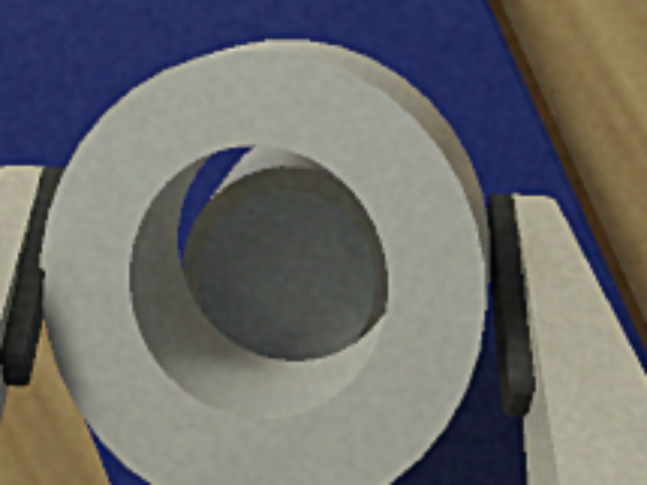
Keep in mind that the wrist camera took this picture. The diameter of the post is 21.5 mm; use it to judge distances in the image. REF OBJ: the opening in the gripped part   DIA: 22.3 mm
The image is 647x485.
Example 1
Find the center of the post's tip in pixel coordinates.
(286, 281)

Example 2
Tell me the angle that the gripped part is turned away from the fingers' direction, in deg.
43

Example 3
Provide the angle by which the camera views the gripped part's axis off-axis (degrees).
15

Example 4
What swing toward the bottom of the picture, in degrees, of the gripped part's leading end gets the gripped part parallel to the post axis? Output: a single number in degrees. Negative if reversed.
0

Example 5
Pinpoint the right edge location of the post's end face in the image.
(375, 282)

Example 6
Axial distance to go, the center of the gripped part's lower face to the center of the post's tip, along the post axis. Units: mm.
Hard to tell when looking along the axis: roughly 0 to 8 mm. A look from the side would help.

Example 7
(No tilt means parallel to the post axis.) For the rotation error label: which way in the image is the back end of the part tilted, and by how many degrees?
Left, 6°

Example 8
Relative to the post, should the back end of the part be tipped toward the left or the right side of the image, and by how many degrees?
Toward the right side, 6 degrees

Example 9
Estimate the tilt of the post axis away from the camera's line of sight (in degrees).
14

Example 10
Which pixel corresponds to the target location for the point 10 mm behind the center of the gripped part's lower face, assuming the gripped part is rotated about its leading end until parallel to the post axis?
(281, 264)

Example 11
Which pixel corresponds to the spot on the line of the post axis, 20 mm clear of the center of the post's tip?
(268, 337)

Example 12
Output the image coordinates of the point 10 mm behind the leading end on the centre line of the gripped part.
(270, 263)

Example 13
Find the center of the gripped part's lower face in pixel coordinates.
(290, 240)

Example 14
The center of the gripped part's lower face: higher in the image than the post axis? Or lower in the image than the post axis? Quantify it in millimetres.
4.6 mm higher

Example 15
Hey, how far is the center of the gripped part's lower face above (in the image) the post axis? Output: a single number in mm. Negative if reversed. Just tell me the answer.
4.6

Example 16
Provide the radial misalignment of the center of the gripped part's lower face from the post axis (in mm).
4.7
